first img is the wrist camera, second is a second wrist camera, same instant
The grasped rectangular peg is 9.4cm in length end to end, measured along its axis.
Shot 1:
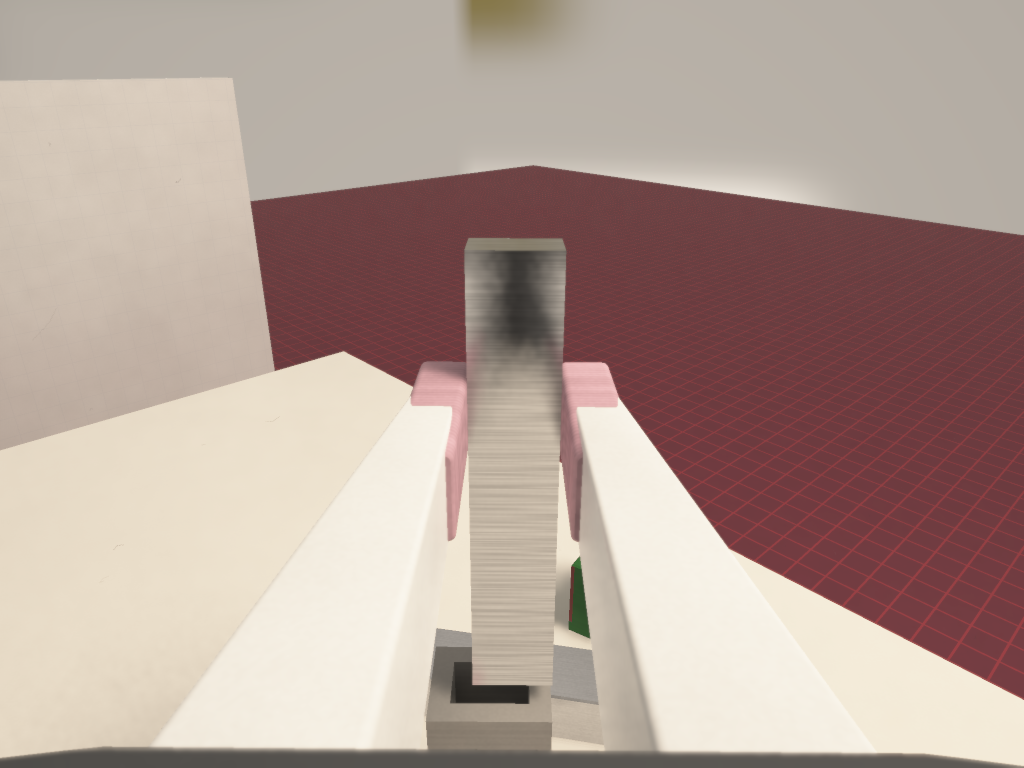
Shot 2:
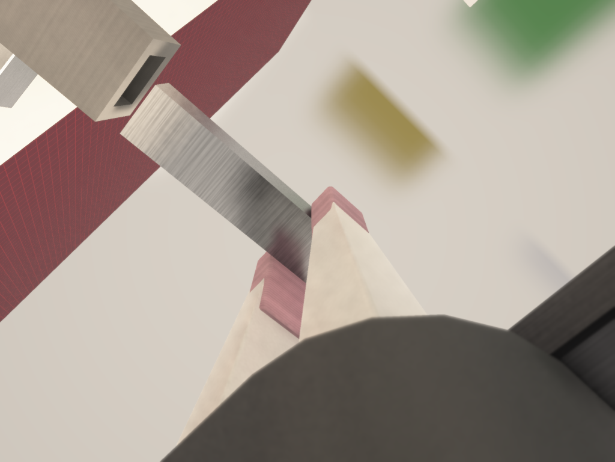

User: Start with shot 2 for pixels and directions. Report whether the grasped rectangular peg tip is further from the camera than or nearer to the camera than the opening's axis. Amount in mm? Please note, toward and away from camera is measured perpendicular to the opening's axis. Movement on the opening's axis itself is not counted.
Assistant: 1 mm further
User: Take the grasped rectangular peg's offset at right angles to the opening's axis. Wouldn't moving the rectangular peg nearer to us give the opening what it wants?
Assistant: Yes
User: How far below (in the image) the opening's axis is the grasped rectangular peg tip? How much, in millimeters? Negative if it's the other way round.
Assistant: 5
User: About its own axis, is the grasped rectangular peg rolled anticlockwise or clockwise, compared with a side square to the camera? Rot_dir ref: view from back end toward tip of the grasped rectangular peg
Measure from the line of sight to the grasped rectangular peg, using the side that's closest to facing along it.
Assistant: anticlockwise
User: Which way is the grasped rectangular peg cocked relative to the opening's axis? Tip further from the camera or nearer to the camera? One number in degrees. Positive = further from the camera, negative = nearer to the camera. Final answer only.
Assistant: -3
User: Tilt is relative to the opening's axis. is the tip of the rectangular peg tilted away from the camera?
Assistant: no
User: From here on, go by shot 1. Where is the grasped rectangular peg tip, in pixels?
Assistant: (512, 665)
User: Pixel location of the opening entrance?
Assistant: (490, 682)
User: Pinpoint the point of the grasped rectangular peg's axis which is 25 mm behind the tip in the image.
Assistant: (513, 571)
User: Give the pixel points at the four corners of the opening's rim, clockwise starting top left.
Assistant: (454, 661), (528, 662), (529, 703), (449, 703)
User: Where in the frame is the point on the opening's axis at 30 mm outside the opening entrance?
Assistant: (489, 575)
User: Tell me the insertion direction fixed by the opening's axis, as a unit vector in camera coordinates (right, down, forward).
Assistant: [0.00, 0.91, 0.41]
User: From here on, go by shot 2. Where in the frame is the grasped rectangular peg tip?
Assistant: (144, 107)
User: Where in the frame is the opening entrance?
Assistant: (140, 81)
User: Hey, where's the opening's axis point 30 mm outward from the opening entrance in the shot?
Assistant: (224, 154)
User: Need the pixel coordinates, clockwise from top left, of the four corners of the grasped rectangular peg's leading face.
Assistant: (155, 84), (168, 82), (135, 127), (119, 133)
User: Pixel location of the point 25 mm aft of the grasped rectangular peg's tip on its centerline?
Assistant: (214, 165)
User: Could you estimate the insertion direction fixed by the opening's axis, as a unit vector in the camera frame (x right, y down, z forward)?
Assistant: [-0.74, -0.64, -0.19]
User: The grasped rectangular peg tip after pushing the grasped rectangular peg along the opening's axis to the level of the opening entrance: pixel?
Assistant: (130, 95)
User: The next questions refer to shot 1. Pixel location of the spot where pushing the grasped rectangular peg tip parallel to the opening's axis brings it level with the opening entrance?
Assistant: (512, 682)
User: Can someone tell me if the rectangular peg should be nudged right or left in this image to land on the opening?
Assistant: It should be nudged left.
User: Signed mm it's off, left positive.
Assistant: -5 mm
